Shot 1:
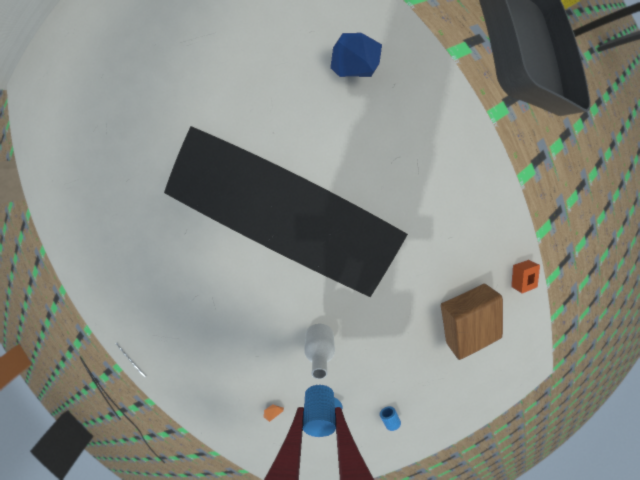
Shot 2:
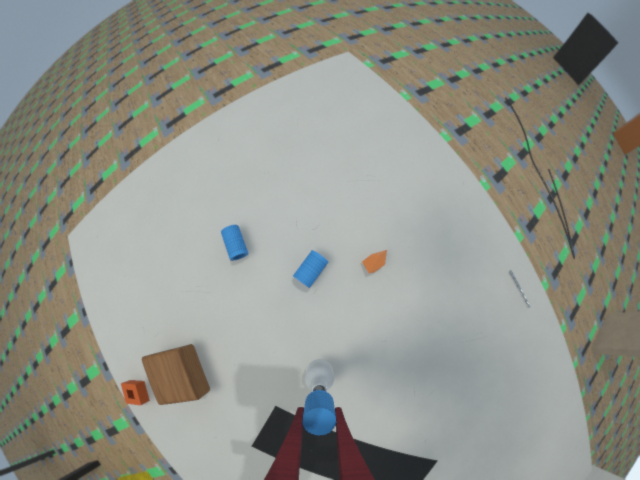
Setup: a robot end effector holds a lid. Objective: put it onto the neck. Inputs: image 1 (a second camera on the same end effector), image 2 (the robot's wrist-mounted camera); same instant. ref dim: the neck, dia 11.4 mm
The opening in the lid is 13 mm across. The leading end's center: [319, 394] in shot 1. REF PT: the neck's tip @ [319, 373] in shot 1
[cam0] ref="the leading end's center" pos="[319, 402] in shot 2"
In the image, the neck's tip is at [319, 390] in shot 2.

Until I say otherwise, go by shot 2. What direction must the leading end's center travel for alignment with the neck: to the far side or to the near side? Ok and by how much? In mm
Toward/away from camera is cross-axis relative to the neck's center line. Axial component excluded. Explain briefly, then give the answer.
Shot 2: leading end at [319, 402], neck at [319, 390]
Shot 1: leading end at [319, 394], neck at [319, 373]
Let g be the gap along the axis, d the offset away from shot 2's camera, and s the offset to the right in shot 2
s ≈ 0.0 mm
In shot 2 it looks 8.2 mm out along the axis: 0.36 g + 0.93 d = 8.2
In shot 1 it looks 13.8 mm out along the axis: 0.68 g - 0.73 d = 13.8
Solving: g = 21.0 mm, d = 0.7 mm
Answer: Near side, 0.7 mm
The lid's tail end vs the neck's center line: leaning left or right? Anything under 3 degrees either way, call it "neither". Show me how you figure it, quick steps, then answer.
Leading end at [319, 402]
20 mm back along its center line: [319, 415]
If it were straight, that would be at [319, 415]
The difference has a component of 0.0 px right
At about 1.71 px/mm, that's 0.0 / 1.71 = 0.0 mm
Its tail end leans asin(0.0 / 20) = 0° that way
Answer: neither
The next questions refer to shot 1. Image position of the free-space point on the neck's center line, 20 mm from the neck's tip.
[319, 393]
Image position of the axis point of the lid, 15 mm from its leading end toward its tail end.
[319, 411]
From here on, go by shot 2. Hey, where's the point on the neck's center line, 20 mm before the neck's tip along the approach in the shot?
[319, 400]
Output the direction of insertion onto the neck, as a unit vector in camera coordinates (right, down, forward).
[0.00, 0.22, 0.98]
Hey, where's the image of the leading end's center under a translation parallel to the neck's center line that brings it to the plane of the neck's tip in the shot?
[319, 391]
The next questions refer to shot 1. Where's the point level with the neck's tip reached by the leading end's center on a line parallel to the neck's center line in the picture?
[319, 373]
